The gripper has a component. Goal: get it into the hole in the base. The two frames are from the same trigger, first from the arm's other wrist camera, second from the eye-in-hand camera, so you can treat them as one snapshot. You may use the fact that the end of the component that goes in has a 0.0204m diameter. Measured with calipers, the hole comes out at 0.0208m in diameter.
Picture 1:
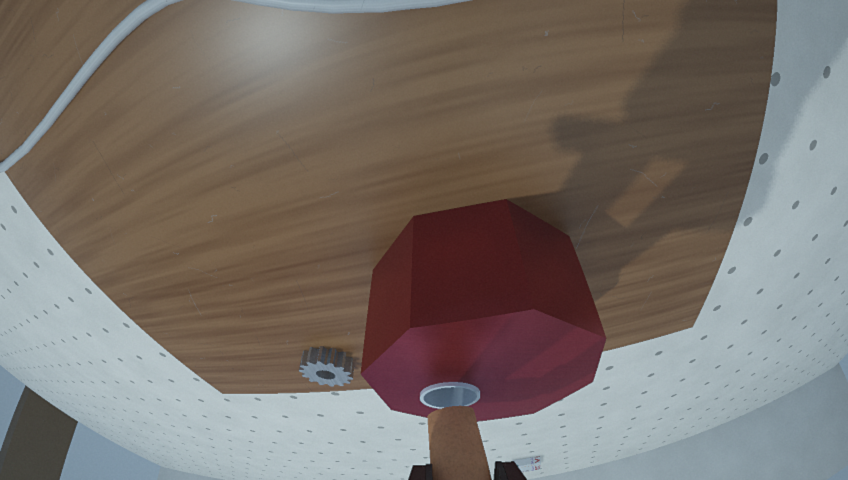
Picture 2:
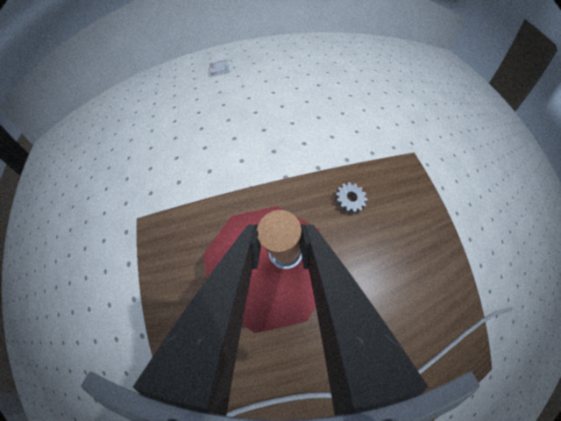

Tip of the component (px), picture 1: [450, 414]
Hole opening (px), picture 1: [450, 398]
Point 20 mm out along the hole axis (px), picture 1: [451, 446]
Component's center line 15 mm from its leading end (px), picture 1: [456, 451]
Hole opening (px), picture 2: [285, 251]
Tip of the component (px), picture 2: [286, 249]
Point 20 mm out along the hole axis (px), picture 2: [286, 244]
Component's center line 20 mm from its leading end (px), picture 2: [282, 240]
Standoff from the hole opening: 7.1 mm
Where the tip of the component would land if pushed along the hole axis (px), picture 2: [285, 251]
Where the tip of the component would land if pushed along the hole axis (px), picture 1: [450, 398]

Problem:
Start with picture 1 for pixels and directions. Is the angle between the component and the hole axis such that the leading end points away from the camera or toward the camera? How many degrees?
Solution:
Toward, 1 degree

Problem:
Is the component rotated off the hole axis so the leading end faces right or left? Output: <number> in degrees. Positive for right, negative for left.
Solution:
-7

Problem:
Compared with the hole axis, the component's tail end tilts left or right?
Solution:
Right

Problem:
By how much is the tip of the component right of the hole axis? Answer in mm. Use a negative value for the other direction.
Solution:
0.0
